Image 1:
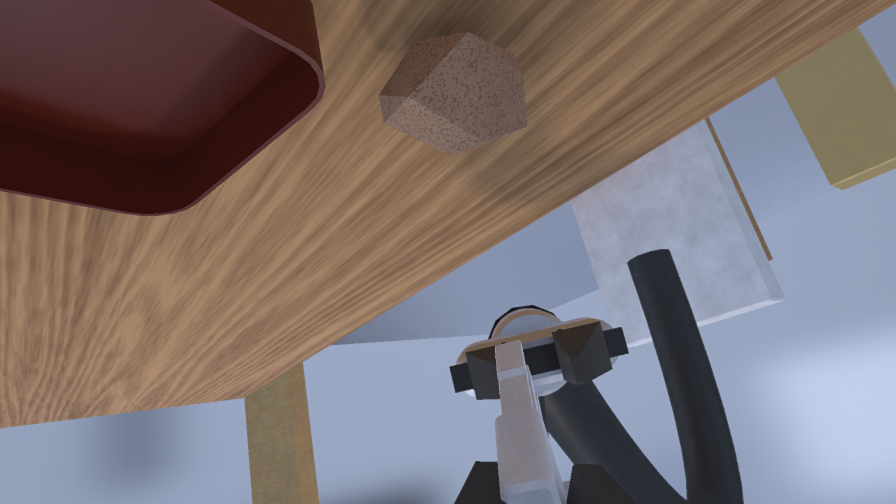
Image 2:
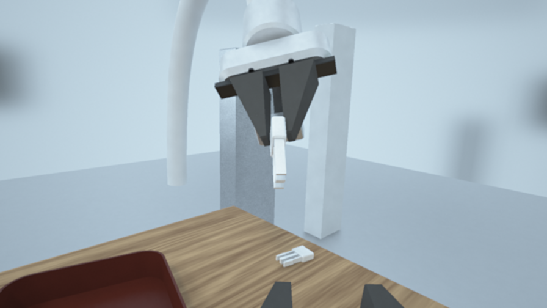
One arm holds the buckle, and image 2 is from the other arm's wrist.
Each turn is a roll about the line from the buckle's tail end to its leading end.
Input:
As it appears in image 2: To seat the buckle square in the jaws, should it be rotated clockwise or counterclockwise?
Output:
Counterclockwise

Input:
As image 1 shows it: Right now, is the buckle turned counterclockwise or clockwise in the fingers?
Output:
Counterclockwise

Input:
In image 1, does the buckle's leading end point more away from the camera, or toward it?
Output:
Away
